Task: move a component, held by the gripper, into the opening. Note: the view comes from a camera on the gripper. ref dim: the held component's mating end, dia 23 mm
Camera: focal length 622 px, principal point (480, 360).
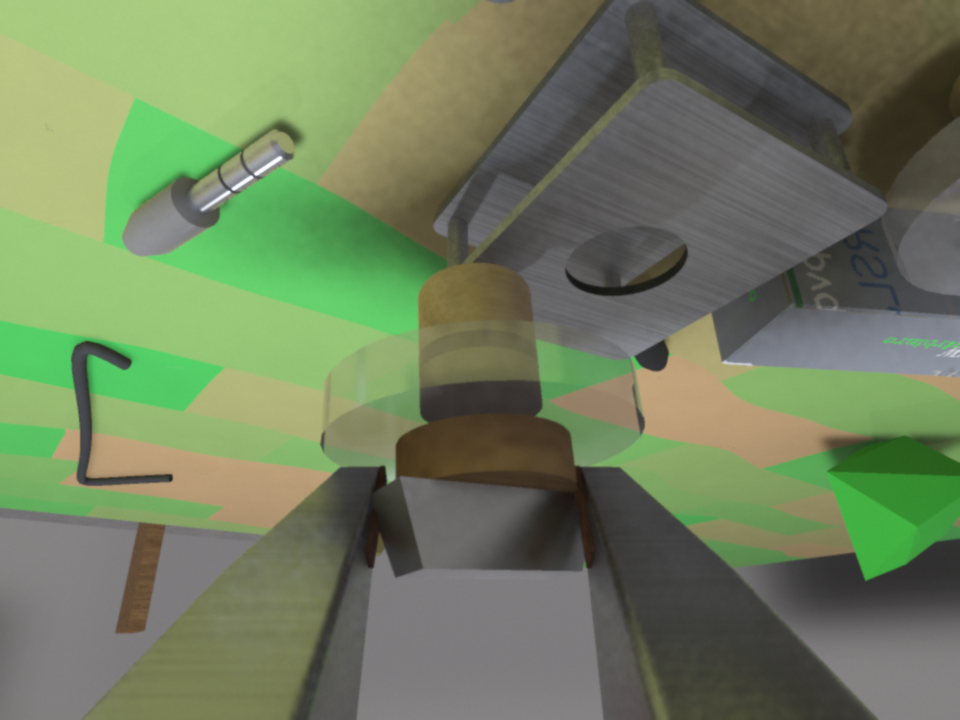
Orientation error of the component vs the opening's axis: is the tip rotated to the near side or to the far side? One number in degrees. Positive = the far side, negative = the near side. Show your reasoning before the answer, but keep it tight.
If it were straight, the component would be seen about 58° from end-on
It's seen about 58° from end-on
Its tail end leans 58 - 58 = 0°
Answer: 0
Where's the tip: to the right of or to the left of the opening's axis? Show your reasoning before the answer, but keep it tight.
Tip at (474, 293), opening at (625, 264)
Gap along the axis ≈ 6.1 mm
Pushed straight in, it lands at (473, 268)
Its miss has a component of 151.8 px left
Scale that way ≈ 4.81 px/mm
Offset = 151.8 / 4.81 = 31.6 mm
Answer: left
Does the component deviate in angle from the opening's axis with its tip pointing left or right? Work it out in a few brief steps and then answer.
Tip at (474, 293)
50 mm back along its center line: (489, 543)
If it were straight, that would be at (479, 544)
The difference has a component of 10.1 px right
At about 5.82 px/mm, that's 10.1 / 5.82 = 1.7 mm
Its tail end leans asin(1.7 / 50) = 2° that way, so its tip points left
Answer: left
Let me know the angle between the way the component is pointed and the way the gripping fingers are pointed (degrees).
27
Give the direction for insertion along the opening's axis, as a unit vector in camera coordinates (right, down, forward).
[-0.02, -0.90, 0.44]
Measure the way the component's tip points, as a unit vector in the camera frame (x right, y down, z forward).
[-0.06, -0.90, 0.43]
